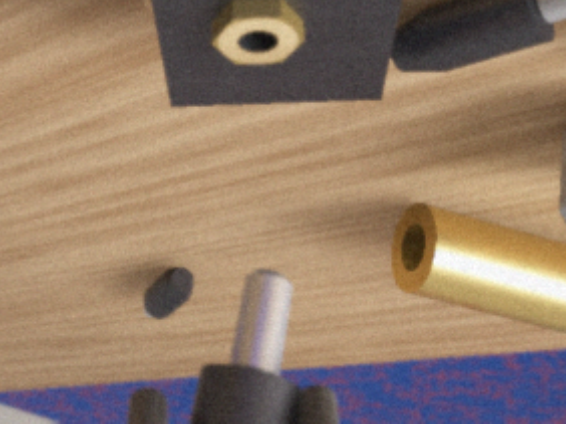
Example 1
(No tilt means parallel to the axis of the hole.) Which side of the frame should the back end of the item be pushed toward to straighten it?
Right
